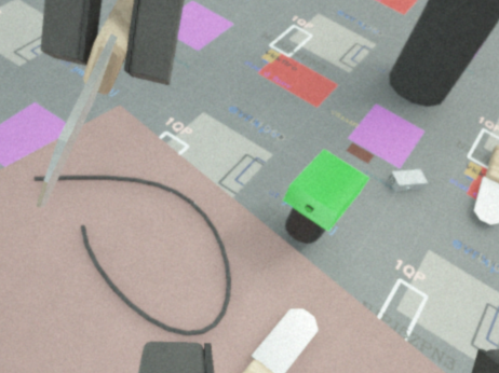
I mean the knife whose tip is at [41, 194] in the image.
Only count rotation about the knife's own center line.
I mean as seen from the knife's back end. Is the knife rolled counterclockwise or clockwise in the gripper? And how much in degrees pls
counterclockwise, 19°
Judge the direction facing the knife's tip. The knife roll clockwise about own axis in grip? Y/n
yes
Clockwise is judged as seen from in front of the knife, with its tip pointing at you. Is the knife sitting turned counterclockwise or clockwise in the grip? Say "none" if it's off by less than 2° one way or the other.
clockwise
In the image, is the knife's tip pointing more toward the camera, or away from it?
toward
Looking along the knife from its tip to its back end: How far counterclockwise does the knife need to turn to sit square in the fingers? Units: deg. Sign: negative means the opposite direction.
19
